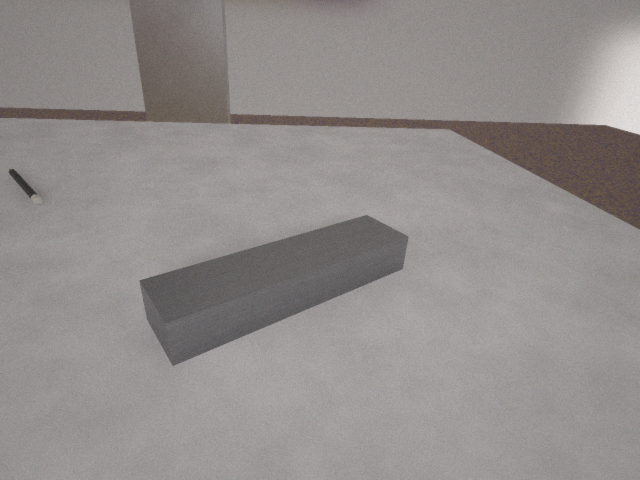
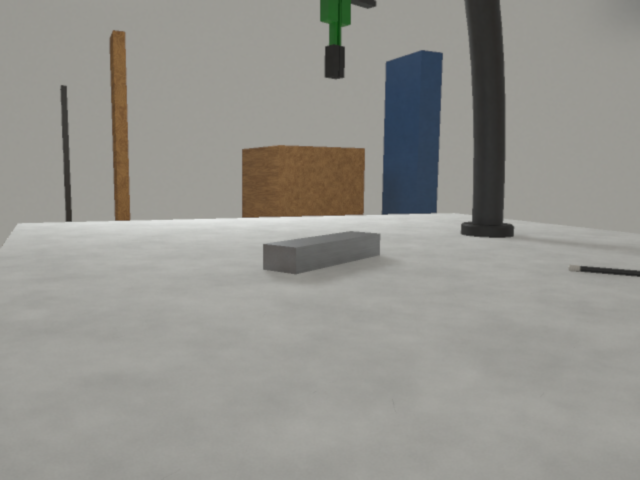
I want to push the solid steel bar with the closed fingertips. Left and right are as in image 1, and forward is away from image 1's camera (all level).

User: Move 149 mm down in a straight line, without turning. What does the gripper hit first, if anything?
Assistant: Nothing
